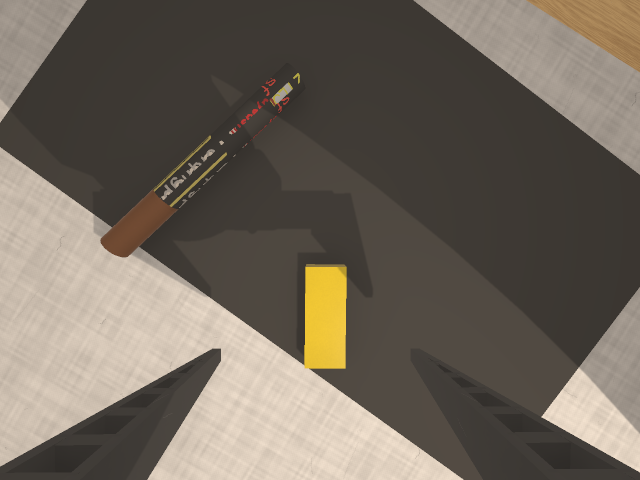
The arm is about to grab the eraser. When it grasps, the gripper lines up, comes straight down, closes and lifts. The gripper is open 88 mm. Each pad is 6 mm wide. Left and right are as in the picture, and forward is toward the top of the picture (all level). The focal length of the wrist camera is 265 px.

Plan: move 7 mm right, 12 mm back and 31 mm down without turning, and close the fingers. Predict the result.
It's held firmly, and lifts cleanly.

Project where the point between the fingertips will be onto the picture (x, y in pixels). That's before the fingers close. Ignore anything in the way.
(328, 350)

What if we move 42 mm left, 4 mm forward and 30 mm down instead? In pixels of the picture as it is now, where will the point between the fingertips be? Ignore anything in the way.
(243, 324)

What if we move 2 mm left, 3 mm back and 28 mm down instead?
(312, 336)

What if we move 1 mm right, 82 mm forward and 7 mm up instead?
(318, 173)

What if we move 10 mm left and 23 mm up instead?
(289, 382)

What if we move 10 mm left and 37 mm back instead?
(295, 432)

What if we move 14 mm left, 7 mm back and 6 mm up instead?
(283, 375)

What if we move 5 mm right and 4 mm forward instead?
(327, 346)
